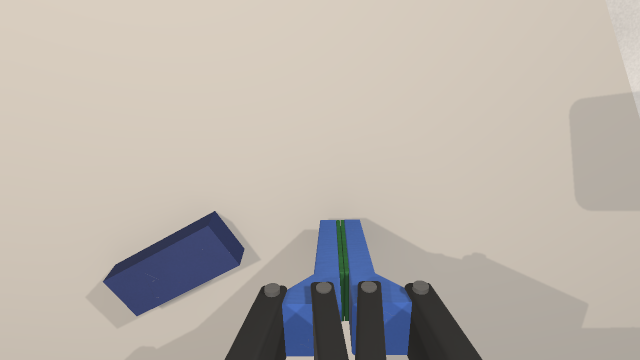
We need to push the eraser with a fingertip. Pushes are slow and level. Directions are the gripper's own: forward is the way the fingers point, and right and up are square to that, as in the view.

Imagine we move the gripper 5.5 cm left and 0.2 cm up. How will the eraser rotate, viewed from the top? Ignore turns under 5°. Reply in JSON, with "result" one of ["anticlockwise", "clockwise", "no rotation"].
{"result": "anticlockwise"}
